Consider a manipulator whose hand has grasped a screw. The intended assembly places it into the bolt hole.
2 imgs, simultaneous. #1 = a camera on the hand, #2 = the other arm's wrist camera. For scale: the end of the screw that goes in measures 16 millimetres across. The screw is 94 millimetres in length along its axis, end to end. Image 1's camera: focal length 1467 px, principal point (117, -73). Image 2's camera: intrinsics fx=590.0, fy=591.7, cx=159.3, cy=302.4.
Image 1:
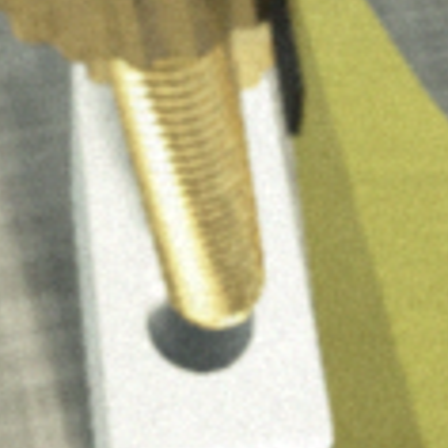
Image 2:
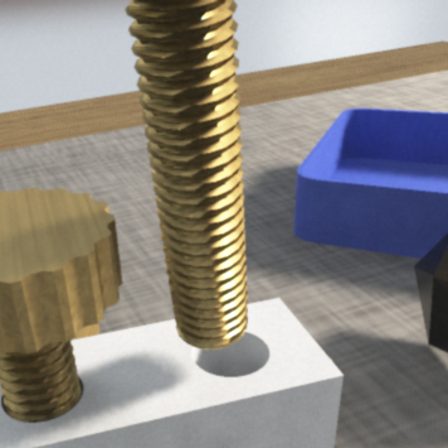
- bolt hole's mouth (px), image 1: (200, 319)
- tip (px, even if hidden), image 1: (215, 279)
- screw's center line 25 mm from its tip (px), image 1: (197, 191)
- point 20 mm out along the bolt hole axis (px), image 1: (209, 265)
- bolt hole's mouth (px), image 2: (230, 352)
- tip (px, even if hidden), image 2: (211, 324)
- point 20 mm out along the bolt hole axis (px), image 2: (230, 273)
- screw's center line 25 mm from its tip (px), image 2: (202, 231)
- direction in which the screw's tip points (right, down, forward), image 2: [0.13, 0.72, 0.68]
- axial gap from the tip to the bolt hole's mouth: 7 mm
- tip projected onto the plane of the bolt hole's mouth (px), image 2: (212, 349)
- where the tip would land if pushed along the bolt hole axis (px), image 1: (212, 296)
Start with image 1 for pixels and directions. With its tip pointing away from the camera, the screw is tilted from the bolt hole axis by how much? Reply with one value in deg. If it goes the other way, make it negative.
-3
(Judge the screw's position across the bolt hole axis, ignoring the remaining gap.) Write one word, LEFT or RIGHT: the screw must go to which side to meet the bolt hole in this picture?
LEFT
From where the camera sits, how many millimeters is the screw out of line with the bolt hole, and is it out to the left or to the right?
1 mm, to the right
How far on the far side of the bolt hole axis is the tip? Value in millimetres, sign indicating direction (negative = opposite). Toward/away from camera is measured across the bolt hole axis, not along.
+4
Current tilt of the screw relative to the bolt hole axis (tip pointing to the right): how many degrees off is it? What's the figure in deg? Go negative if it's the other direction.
+10
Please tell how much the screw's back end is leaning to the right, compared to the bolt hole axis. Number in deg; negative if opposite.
-10
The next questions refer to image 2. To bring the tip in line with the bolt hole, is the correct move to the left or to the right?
right
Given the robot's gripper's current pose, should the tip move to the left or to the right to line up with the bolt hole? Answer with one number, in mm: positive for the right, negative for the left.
+4
